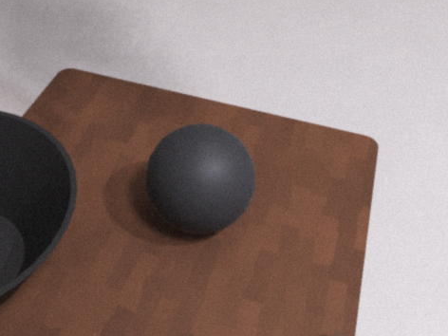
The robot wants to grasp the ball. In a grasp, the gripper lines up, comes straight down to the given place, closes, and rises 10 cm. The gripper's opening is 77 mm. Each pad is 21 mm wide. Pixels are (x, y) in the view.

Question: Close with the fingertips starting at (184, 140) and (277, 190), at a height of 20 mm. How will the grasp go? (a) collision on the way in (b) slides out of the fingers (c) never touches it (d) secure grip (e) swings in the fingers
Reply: b
